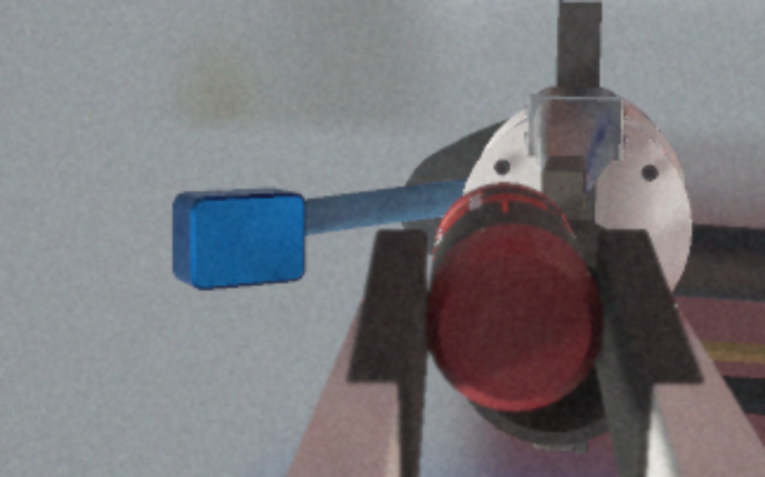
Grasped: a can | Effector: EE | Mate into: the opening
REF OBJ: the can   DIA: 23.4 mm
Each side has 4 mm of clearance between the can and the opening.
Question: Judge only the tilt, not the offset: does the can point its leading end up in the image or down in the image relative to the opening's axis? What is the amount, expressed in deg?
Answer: Up, 3°

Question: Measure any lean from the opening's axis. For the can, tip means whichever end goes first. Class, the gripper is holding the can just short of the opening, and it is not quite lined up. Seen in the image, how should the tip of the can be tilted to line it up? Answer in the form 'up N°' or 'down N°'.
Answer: down 3°

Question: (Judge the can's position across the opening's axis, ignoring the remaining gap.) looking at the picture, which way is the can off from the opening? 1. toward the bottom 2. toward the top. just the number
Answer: 2

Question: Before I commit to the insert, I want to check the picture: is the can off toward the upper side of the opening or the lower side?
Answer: It's off toward the upper side in the picture.

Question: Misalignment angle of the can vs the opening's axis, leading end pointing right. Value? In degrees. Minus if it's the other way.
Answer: -7

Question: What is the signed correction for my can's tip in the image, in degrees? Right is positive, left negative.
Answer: 7°
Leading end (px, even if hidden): (503, 247)
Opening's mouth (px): (550, 345)
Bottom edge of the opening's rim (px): (550, 432)
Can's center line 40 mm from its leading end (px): (513, 316)
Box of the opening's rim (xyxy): [462, 257, 640, 432]
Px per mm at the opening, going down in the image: 5.6
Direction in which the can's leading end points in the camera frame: [0.02, -0.11, 0.99]
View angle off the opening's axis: 16°
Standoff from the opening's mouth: 6 mm
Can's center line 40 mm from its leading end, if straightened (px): (476, 301)
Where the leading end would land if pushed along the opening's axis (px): (506, 241)
